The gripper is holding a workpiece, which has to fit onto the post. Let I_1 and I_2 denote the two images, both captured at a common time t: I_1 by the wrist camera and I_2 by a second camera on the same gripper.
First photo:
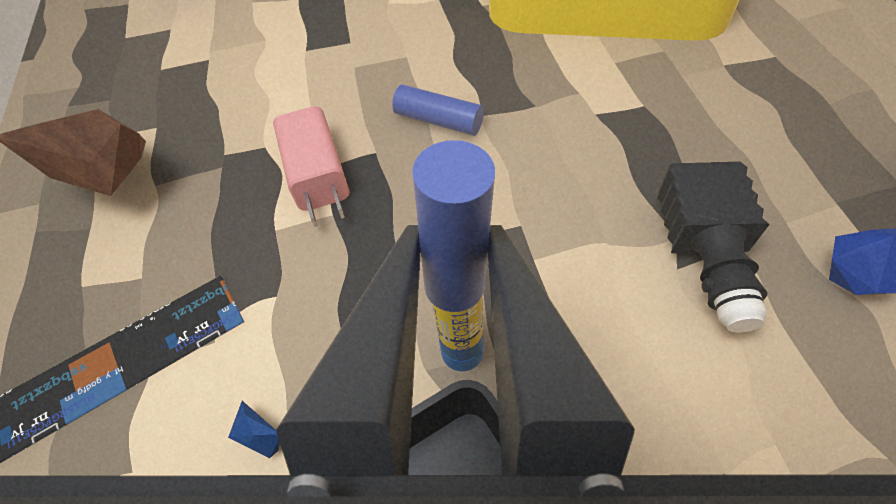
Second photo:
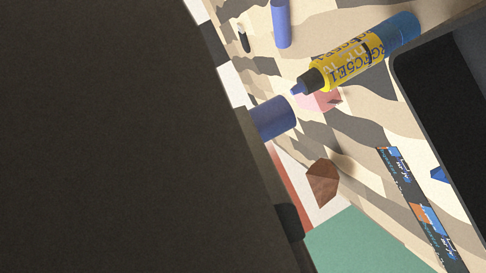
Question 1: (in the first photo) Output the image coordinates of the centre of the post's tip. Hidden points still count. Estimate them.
(453, 262)
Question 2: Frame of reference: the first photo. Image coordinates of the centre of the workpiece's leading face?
(454, 285)
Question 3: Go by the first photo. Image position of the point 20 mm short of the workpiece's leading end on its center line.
(454, 243)
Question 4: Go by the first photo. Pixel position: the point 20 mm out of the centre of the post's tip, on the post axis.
(449, 222)
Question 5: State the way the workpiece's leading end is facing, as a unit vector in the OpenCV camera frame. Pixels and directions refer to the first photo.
[0.01, 0.54, 0.84]
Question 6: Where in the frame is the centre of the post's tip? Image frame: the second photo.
(291, 92)
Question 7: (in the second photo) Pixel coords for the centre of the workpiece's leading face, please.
(287, 110)
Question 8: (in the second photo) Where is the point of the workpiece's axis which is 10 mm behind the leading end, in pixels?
(267, 120)
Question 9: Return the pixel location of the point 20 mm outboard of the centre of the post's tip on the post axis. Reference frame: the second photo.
(255, 112)
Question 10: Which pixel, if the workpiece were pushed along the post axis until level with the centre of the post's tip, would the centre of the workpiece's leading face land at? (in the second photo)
(305, 100)
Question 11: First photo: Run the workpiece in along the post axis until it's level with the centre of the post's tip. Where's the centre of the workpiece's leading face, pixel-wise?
(456, 301)
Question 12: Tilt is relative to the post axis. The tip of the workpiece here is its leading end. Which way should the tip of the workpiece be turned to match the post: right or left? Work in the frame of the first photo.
Right
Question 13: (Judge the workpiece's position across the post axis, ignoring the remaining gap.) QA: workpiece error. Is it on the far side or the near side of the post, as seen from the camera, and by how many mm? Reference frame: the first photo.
Near side, 12.9 mm
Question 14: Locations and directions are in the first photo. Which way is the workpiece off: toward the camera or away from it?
Toward the camera, 12.9 mm.
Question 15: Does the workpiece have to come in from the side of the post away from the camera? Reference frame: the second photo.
No
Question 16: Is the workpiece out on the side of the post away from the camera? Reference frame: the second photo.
No
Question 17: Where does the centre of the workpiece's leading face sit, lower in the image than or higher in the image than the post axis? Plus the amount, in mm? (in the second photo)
6.3 mm lower
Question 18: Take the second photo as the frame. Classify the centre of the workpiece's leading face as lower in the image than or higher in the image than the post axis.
Lower
